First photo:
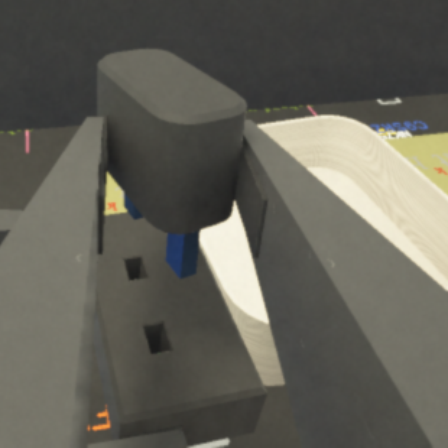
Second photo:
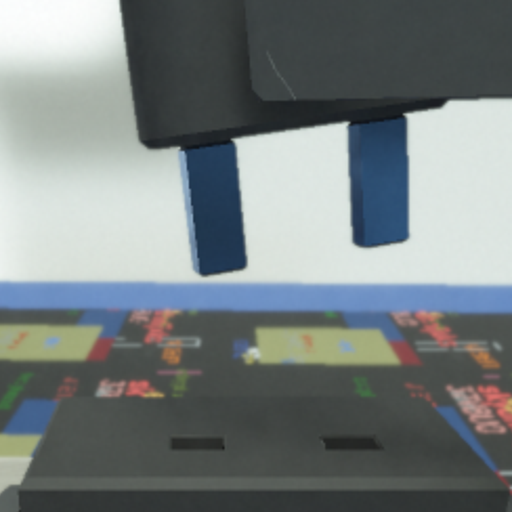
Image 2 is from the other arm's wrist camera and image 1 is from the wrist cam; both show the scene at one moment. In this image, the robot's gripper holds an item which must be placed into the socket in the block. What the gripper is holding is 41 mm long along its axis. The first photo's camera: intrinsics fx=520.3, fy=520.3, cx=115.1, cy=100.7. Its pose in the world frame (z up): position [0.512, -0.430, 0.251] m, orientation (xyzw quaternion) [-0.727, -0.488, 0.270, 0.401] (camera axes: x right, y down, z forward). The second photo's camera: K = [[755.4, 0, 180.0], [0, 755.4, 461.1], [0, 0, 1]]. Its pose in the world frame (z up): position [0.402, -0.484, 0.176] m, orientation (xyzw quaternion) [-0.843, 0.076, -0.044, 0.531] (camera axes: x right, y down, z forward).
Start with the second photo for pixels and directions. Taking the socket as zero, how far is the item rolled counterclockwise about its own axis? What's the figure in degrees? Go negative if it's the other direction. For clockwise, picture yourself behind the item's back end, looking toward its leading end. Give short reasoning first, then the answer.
Across its leading end, its midline runs from (196, 276) to (402, 240)
Matched to the socket, that would run from (193, 272) to (411, 243)
So it's rolled about 12° counterclockwise
=> 12
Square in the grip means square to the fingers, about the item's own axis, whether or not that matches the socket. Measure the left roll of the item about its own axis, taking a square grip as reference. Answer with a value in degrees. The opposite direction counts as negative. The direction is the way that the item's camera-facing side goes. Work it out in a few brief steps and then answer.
Across its leading end, its midline runs from (196, 276) to (402, 240)
Square in the fingers, that would run from (196, 268) to (415, 247)
So it's rolled about 25° right
=> -25
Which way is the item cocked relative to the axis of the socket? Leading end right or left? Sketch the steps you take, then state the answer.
Leading end at (301, 258)
10 mm back along its center line: (296, 177)
If it were straight, that would be at (306, 176)
The difference has a component of 10.7 px left
At about 8.09 px/mm, that's 10.7 / 8.09 = 1.3 mm
Its back end leans asin(1.3 / 10) = 7° that way, so its leading end points right
=> right
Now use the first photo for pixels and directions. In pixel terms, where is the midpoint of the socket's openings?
(145, 300)
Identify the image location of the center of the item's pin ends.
(156, 238)
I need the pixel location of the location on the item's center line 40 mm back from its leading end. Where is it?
(165, 82)
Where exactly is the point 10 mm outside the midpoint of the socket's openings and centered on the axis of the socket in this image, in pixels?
(148, 275)
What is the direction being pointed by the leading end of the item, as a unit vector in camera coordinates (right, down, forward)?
[-0.01, 0.91, 0.42]
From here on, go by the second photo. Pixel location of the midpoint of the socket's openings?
(274, 441)
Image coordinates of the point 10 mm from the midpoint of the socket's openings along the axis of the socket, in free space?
(277, 374)
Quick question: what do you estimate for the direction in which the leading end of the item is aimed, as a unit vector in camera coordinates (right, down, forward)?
[0.13, 0.91, 0.39]
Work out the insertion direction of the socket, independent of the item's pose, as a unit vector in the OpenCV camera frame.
[0.00, 0.92, 0.40]
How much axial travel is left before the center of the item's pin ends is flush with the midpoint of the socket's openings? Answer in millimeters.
25.7 mm
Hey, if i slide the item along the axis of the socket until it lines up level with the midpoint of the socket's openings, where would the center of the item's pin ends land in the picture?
(290, 441)
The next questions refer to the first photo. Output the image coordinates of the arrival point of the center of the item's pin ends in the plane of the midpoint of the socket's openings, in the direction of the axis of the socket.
(148, 307)
